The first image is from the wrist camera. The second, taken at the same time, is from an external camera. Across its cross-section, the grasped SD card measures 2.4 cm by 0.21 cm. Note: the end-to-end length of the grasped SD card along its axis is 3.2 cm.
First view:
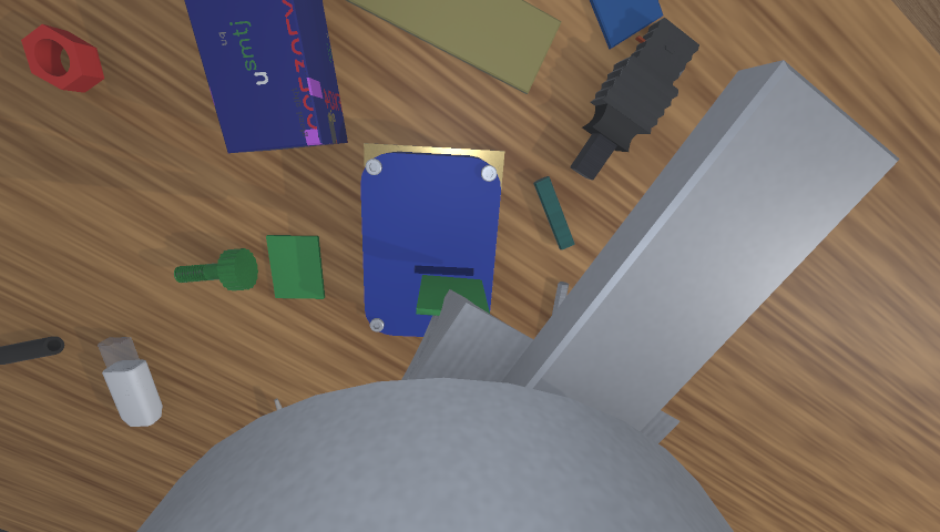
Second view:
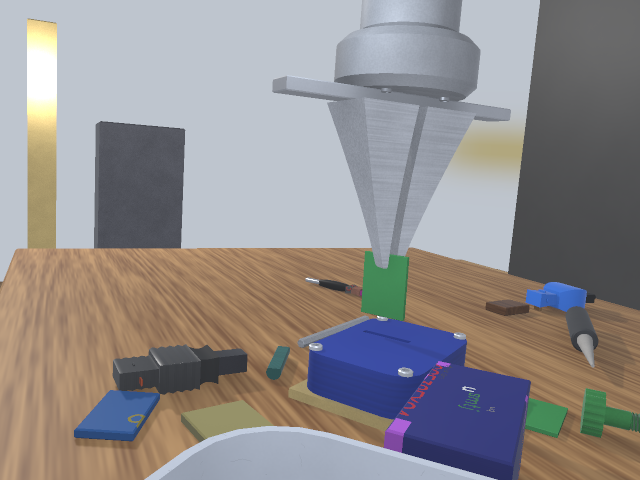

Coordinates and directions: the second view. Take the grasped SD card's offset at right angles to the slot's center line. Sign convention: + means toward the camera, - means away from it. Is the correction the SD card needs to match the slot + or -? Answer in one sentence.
The correction is +.

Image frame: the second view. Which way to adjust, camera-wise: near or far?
Near.

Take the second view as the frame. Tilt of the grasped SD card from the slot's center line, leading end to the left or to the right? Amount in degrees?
right, 1°

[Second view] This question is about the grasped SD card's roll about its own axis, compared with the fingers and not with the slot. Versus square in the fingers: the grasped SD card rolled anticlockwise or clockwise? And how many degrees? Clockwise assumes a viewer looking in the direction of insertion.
anticlockwise, 26°

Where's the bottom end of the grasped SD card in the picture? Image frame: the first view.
(451, 279)

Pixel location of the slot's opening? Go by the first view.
(444, 270)

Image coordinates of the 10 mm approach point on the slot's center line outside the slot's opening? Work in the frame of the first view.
(443, 278)

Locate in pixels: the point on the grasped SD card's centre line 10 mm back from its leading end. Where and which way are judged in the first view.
(452, 288)

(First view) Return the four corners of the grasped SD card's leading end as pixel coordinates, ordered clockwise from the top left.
(422, 274), (481, 279), (481, 284), (421, 279)

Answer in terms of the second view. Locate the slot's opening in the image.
(386, 336)

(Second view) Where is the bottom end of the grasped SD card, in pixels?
(382, 316)

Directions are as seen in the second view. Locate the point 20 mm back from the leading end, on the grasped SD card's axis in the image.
(385, 277)

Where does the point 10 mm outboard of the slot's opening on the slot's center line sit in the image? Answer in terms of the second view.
(388, 317)

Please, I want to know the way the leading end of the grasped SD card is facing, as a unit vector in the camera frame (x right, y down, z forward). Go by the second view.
[-0.05, 0.99, 0.13]

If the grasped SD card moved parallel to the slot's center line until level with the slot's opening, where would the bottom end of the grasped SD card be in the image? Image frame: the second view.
(380, 334)

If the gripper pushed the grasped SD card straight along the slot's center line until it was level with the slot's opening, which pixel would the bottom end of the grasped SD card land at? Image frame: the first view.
(451, 271)

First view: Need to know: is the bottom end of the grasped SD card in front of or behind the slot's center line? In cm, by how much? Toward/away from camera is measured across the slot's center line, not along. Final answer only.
behind, 0.01 cm
